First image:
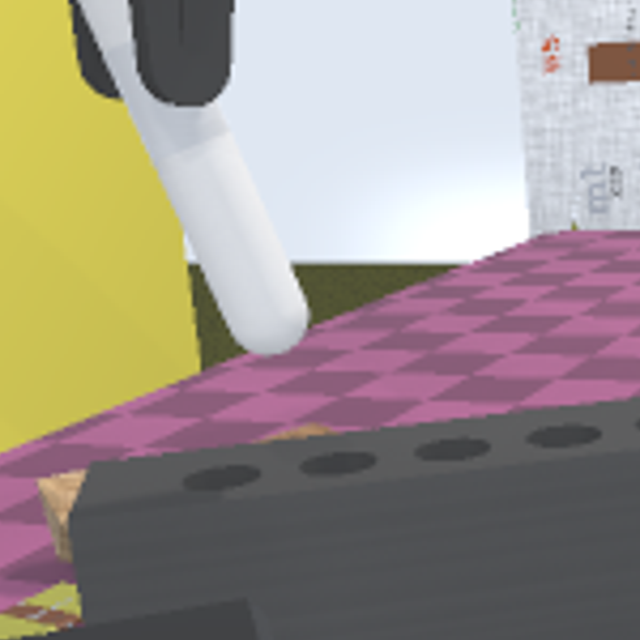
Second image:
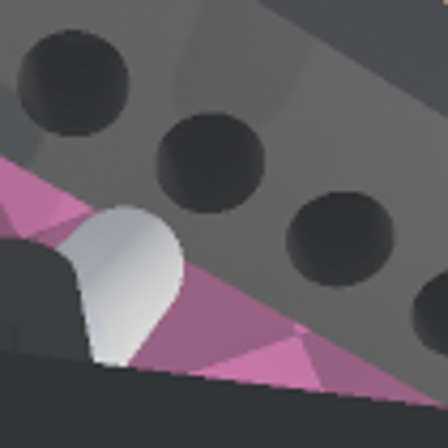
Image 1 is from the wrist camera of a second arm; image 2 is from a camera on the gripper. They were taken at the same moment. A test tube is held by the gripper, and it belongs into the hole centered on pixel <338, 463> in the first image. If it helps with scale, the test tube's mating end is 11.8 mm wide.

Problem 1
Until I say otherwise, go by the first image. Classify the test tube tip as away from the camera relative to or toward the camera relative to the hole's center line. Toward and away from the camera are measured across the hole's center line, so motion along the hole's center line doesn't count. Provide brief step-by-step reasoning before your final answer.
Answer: The first image: tip at (283, 351), hole at (338, 463)
The second image: tip at (137, 251), hole at (209, 164)
Let g be the gap along the axis, d the offset away from the first image's camera, and s the offset to the right in the first image
s ≈ -6.1 mm
In the first image it looks 17.3 mm out along the axis: 0.96 g + 0.29 d = 17.3
In the second image it looks 8.2 mm out along the axis: 0.42 g - 0.73 d + 0.55 s = 8.2
Solving: g = 19.4 mm, d = -4.7 mm
So: Toward
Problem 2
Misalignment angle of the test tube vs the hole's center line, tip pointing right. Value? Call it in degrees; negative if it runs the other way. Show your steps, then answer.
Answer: Tip at (283, 351)
30 mm back along its center line: (197, 159)
If it were straight, that would be at (259, 144)
The difference has a component of 63.7 px left
At about 7.18 px/mm, that's 63.7 / 7.18 = 8.9 mm
Its back end leans asin(8.9 / 30) = 17° that way, so its tip points right
So: 17
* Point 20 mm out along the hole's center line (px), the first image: (324, 337)
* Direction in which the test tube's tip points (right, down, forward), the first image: [0.37, 0.90, 0.24]
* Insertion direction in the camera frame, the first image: [0.07, 0.97, 0.25]
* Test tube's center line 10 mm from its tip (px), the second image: (112, 279)
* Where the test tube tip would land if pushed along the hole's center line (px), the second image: (140, 170)
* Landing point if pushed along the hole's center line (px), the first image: (299, 477)
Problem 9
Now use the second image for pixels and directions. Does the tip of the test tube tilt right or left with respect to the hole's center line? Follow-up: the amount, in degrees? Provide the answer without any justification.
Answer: 13° right
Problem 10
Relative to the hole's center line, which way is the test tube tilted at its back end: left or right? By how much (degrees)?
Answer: 13° left
